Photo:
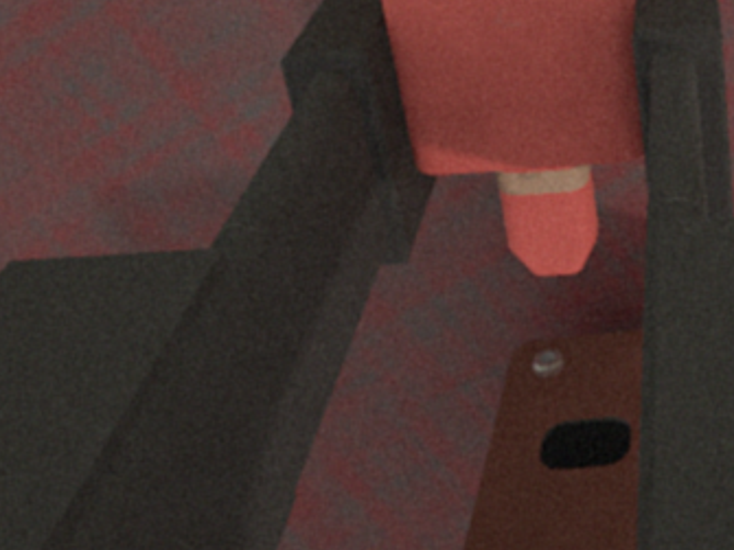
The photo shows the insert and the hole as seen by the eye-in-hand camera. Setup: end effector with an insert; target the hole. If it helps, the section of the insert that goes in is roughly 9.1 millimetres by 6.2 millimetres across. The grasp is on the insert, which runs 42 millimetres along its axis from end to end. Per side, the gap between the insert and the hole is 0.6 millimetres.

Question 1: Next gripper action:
Swing the insert's tail end 2.6° left and 5.2° farther from the camera, pivoting on its leading end. Move the insert 1.0 mm left and 4.0 mm farther from the camera. Then guide it straight in.
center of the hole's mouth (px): (585, 442)
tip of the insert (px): (557, 263)
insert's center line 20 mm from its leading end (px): (533, 98)
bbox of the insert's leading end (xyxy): [532, 251, 583, 275]
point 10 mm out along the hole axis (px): (571, 372)
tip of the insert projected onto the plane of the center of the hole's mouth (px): (599, 465)
